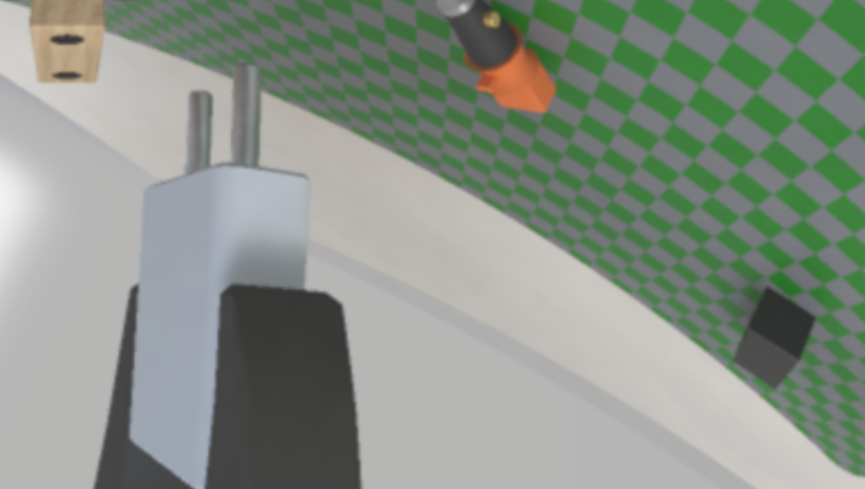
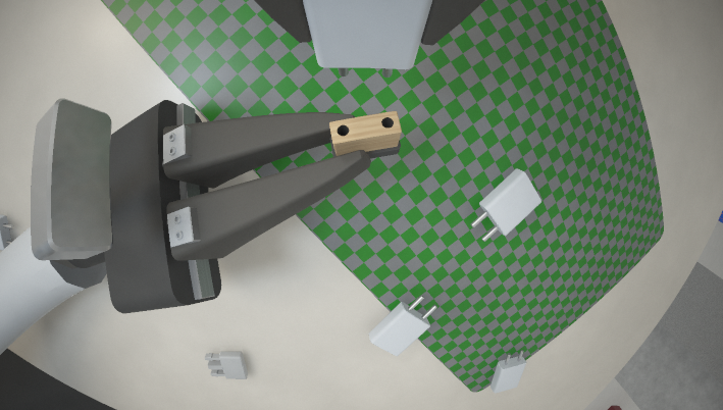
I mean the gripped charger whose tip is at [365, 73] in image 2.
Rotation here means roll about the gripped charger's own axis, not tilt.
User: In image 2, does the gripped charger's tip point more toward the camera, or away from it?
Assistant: Away

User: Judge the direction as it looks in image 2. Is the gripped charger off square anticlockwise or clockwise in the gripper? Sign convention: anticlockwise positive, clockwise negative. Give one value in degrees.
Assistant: 0

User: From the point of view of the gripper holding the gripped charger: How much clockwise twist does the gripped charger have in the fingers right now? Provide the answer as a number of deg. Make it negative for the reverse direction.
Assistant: 0
